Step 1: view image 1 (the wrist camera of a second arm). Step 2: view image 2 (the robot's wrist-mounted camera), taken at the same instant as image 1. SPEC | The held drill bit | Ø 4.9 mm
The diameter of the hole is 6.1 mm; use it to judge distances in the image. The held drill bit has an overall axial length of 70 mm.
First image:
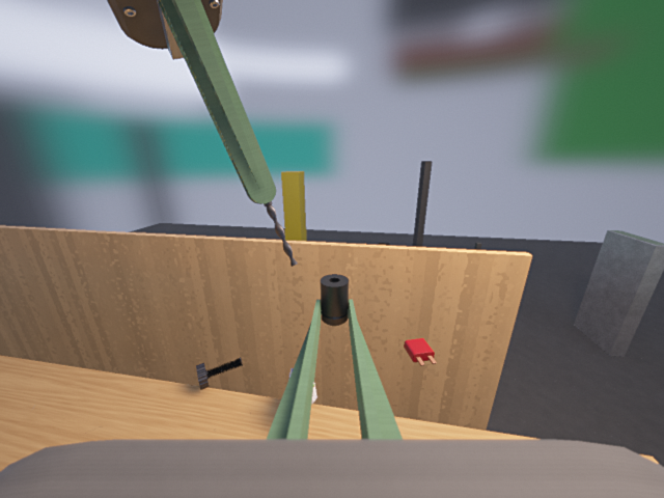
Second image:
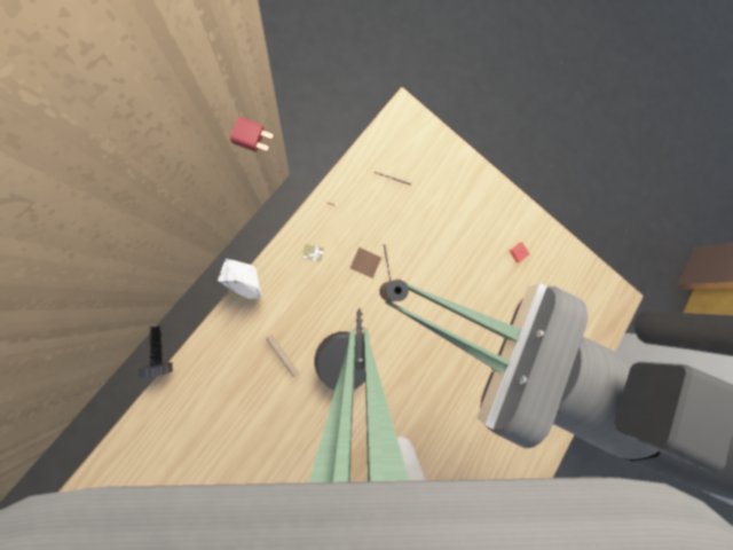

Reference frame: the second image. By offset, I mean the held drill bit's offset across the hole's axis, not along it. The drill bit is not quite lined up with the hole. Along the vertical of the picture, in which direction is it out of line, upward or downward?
Downward

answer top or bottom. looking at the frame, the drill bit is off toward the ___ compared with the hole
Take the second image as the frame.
bottom

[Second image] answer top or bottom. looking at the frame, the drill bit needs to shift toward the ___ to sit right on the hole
top

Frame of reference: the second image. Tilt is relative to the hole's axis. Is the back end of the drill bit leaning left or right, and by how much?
Left, 9°

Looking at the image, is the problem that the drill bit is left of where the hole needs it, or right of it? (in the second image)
It's left of it.

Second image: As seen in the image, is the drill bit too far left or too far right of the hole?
Too far left

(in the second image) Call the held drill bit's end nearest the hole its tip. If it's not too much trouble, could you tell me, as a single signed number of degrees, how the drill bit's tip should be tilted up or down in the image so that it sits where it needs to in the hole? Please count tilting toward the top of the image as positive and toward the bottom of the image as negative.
-17°

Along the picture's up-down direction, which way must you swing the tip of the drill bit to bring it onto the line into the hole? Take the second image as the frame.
Downward
